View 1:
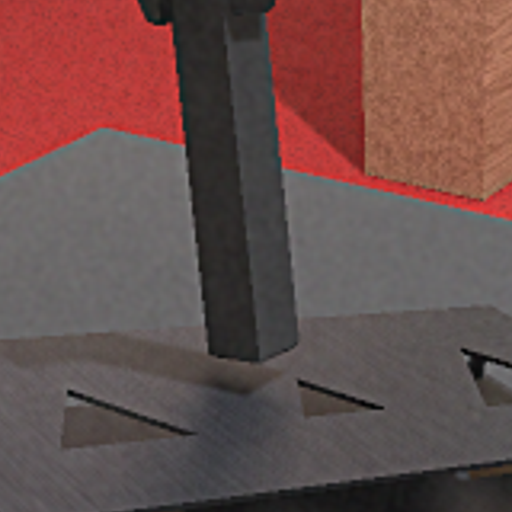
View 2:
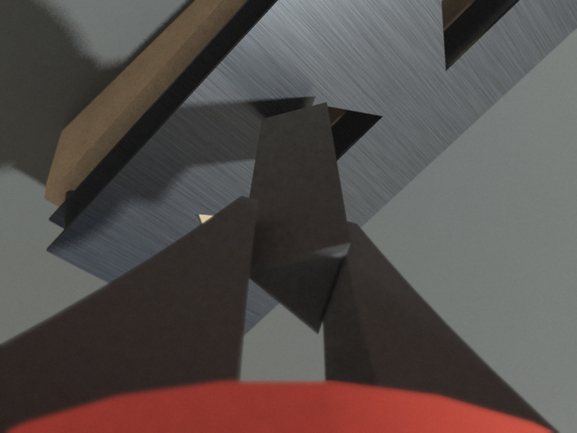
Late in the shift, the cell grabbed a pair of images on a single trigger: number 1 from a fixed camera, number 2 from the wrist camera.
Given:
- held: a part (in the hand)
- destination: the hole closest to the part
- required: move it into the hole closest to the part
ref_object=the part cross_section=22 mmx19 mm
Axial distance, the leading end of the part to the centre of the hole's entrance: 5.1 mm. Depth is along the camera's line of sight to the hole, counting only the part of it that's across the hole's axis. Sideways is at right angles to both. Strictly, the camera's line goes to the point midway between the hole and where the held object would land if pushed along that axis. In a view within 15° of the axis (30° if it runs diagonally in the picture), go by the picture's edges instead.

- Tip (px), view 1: [256, 356]
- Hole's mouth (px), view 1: [329, 401]
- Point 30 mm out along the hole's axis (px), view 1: [351, 279]
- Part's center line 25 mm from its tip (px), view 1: [245, 251]
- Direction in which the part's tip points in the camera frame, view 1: [0.11, 0.97, 0.22]
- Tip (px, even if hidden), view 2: [299, 127]
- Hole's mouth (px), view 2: [346, 128]
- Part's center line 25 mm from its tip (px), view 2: [299, 154]
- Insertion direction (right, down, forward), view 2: [-0.28, -0.55, 0.79]
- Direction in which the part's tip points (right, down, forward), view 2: [0.00, -0.45, 0.89]
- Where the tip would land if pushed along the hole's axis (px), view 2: [294, 121]
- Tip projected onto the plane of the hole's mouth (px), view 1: [253, 376]
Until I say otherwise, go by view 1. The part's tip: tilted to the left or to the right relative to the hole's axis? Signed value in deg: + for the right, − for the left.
15.5
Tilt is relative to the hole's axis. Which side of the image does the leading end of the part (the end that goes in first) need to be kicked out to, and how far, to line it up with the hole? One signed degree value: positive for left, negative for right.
15.5°
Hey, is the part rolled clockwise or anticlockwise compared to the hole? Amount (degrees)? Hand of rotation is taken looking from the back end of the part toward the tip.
Anticlockwise, 31.1 degrees
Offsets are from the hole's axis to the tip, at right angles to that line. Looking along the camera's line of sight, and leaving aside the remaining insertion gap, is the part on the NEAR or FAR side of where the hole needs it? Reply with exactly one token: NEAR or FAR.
FAR
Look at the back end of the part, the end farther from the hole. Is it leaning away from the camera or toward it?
Away
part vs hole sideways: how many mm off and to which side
19 mm, left
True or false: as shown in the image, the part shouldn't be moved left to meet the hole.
True
